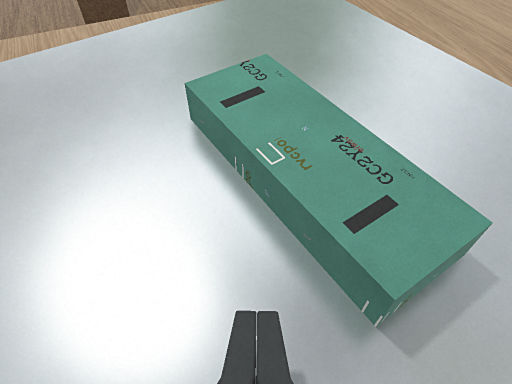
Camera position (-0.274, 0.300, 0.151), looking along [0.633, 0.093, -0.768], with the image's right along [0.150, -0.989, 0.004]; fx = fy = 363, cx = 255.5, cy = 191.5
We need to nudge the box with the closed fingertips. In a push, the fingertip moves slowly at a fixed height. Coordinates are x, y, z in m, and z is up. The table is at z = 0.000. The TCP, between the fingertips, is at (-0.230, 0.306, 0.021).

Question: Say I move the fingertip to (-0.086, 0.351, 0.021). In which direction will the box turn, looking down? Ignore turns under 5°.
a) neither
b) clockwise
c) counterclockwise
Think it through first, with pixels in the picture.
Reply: The push goes from (256, 330) to (218, 85).
In the picture, it goes mostly up.
The center of mass is at (308, 159). Projected to the push's height, it's at (310, 149).
The push's line passes left of the center of mass.
Pushing up, left of the center of mass, turns it clockwise.
Answer: b
